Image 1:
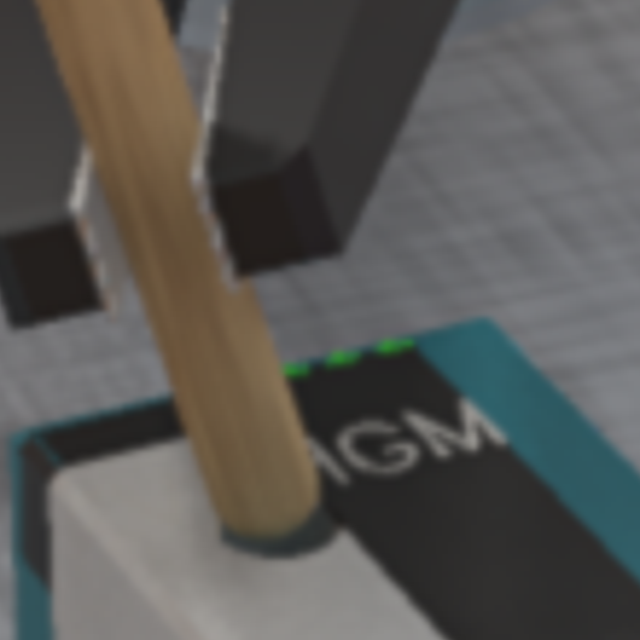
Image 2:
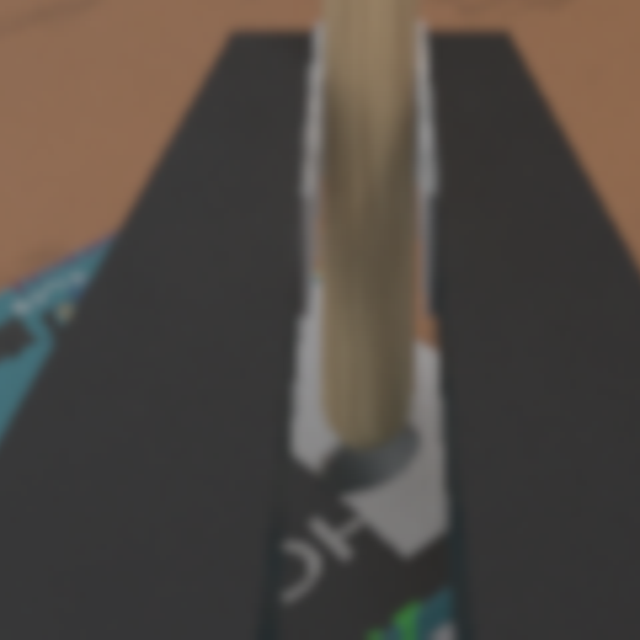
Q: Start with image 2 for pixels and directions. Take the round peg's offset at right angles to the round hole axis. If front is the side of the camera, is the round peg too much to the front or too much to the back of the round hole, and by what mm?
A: Too much to the back, 1.2 mm.
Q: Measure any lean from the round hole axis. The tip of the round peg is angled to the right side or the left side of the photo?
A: It is angled to the left side.
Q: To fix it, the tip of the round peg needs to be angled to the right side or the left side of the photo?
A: It needs to be angled to the right side.
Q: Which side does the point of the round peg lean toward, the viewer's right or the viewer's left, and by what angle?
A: The viewer's left, 16°
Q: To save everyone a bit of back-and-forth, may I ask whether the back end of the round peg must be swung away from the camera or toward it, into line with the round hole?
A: Away
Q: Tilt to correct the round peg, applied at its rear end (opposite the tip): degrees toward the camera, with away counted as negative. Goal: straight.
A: -7°
